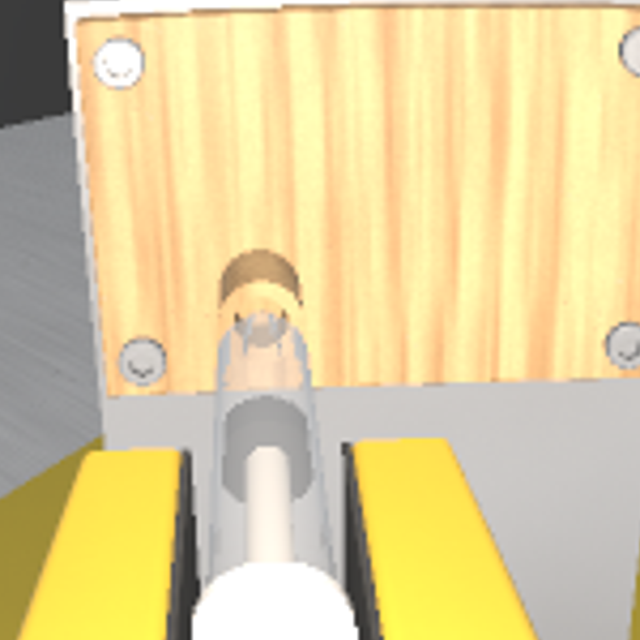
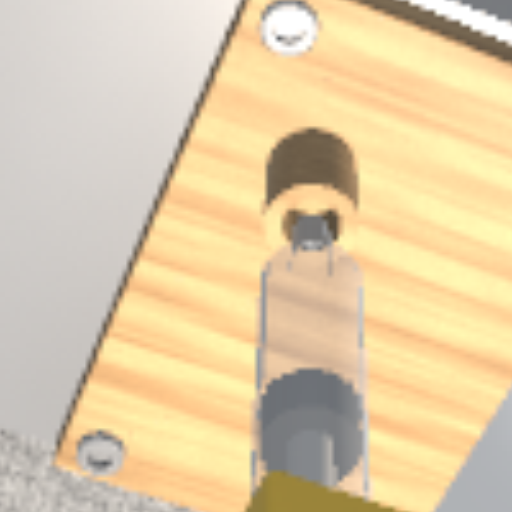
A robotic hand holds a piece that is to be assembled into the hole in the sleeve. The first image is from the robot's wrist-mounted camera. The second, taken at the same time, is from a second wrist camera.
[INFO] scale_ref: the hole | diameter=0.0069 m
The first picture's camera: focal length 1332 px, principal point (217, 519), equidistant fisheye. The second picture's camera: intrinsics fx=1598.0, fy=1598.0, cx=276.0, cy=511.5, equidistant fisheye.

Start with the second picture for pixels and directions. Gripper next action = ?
It's lined up and straight, so push it straight in.
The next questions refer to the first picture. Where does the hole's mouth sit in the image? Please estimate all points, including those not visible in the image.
(261, 322)
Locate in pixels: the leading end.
(261, 323)
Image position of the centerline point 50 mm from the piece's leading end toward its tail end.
(269, 514)
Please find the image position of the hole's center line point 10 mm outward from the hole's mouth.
(262, 351)
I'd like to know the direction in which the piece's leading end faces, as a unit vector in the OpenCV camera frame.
[0.02, -0.49, 0.87]
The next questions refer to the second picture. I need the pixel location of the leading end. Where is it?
(311, 227)
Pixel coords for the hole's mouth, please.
(311, 225)
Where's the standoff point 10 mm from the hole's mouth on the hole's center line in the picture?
(311, 273)
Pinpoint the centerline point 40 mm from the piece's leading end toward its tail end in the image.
(310, 449)
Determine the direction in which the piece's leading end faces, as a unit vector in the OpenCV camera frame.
[0.02, -0.66, 0.75]
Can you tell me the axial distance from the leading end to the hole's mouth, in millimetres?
0.5 mm
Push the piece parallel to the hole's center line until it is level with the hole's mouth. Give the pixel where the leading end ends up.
(311, 225)
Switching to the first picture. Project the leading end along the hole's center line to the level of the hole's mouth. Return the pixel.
(261, 322)
